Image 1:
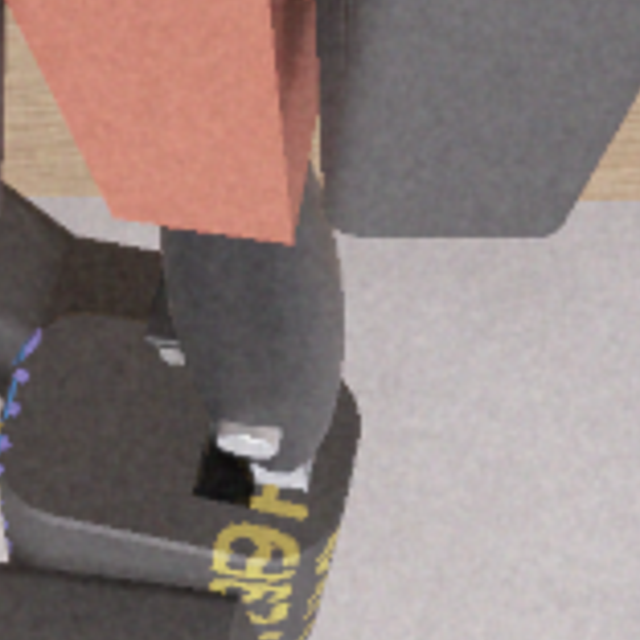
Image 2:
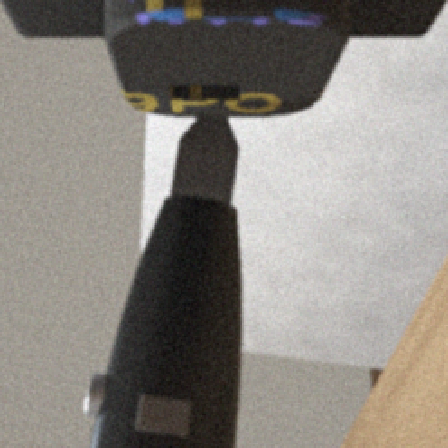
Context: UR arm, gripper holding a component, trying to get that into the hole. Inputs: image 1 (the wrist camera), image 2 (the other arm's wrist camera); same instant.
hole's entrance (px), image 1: (229, 464)
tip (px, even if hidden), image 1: (291, 461)
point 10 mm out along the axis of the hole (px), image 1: (236, 402)
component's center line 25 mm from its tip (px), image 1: (265, 335)
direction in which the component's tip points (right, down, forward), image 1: [0.11, 0.19, 0.98]
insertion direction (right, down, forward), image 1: [-0.02, 0.31, 0.95]
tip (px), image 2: (214, 119)
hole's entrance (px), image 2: (205, 92)
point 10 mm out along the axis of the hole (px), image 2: (205, 218)
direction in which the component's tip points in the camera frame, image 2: [0.15, -0.96, 0.25]
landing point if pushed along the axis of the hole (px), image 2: (214, 106)
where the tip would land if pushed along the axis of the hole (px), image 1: (289, 467)
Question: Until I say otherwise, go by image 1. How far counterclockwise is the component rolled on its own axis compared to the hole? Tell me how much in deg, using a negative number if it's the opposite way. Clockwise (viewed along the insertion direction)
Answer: 1
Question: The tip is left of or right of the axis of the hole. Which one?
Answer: right
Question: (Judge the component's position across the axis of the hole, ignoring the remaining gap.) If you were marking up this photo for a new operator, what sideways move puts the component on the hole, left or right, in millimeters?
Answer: Left, 4.2 mm
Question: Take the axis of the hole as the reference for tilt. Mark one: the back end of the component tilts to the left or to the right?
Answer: left
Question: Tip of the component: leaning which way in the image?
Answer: Right
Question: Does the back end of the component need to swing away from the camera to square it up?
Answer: Yes
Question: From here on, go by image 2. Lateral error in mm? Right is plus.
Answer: 0.7 mm
